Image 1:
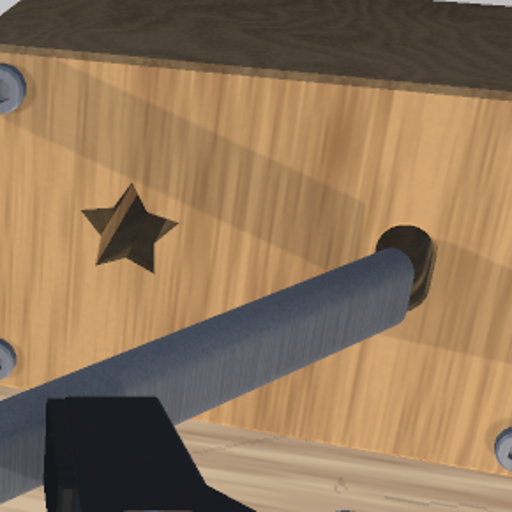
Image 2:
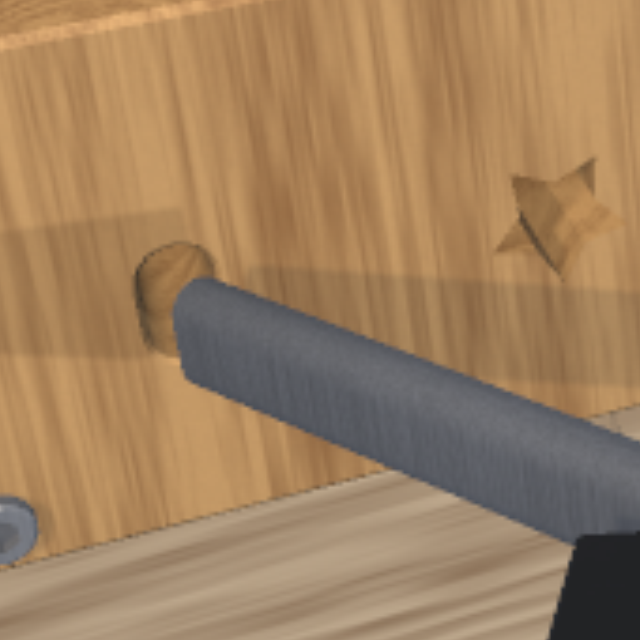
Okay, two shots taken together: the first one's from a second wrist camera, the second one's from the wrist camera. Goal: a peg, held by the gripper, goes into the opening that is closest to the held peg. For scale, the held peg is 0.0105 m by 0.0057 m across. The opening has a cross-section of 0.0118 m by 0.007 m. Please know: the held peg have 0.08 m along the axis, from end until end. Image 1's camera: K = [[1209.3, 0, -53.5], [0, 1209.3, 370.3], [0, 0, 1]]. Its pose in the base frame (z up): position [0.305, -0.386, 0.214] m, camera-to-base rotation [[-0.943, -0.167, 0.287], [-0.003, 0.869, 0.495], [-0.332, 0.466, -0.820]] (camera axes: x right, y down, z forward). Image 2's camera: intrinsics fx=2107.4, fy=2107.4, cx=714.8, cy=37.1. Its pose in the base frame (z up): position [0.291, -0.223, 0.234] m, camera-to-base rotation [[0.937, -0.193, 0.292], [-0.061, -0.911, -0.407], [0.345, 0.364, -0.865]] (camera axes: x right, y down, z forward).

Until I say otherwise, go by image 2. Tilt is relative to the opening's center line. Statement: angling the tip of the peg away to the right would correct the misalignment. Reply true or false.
true
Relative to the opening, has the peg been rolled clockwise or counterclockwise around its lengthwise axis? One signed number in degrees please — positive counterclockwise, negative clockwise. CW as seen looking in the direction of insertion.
0
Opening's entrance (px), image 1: [400, 268]
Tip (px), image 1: [390, 287]
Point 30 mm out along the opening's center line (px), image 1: [394, 377]
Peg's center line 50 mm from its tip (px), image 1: [97, 411]
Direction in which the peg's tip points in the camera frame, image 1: [0.80, -0.29, 0.52]
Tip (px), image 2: [202, 330]
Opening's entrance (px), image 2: [182, 304]
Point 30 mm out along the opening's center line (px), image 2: [230, 485]
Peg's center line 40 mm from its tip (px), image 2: [546, 470]
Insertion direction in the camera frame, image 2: [-0.35, -0.36, 0.87]
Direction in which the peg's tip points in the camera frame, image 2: [-0.81, -0.20, 0.56]
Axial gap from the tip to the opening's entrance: 6 mm
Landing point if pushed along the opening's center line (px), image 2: [193, 299]
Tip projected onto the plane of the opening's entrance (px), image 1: [391, 269]
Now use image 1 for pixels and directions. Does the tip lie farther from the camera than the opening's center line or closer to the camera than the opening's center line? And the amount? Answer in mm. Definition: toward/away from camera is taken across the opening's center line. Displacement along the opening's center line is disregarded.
0 mm
